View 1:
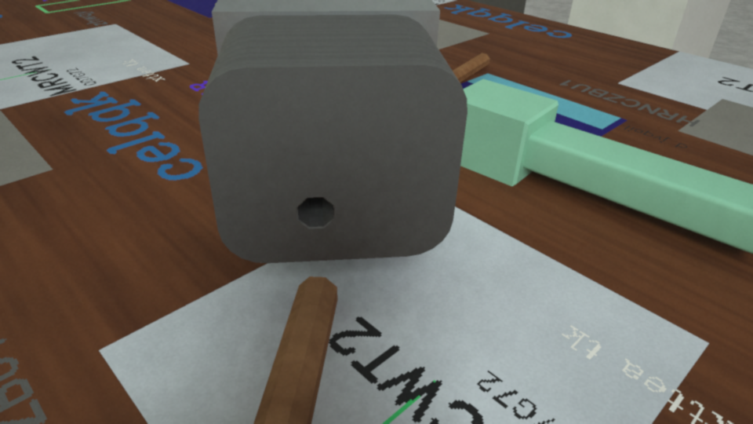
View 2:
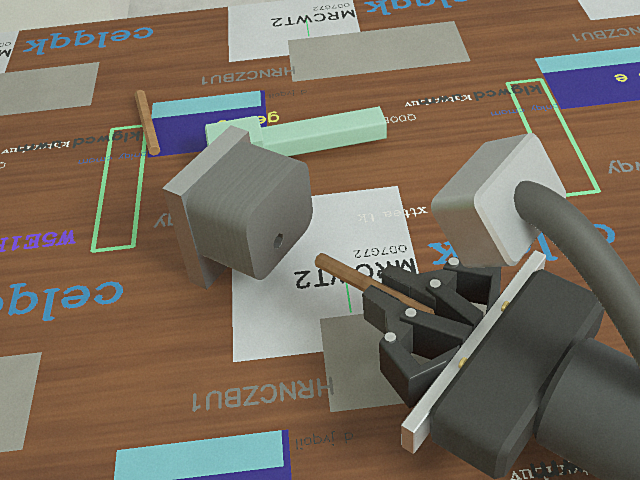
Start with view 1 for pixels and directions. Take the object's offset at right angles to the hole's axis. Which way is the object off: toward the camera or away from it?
Away from the camera, 1 mm.

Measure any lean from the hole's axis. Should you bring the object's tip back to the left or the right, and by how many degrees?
The left, 10°

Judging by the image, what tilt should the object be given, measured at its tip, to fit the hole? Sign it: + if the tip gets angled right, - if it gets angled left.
-10°

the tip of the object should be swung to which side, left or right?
left

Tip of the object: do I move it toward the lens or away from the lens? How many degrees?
Toward the lens, 7°

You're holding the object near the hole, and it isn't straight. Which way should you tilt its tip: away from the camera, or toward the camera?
toward

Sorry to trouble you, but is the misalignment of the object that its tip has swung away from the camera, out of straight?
Yes
